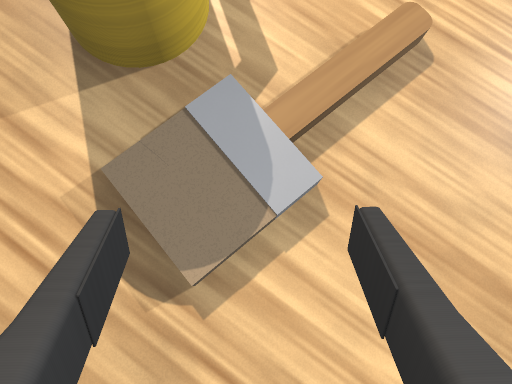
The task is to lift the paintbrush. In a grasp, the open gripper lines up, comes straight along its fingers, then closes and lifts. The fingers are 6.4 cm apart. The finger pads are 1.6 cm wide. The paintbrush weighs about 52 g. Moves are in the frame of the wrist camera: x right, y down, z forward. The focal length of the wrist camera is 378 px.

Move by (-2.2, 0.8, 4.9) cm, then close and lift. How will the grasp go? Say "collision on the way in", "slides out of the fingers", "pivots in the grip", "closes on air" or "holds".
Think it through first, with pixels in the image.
Open fingertips: (113, 237) and (269, 235)
Their height above the table: 1.1 cm
Way in: clear.
The fingers overlap it by 0.9 cm from their tips.
They meet a corner or a slope.
That's too steep for friction to hold.
Answer: slides out of the fingers

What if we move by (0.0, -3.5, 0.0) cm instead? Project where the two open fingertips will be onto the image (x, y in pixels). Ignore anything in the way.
(125, 106) and (351, 106)

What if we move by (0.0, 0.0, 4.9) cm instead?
(167, 218) and (321, 216)
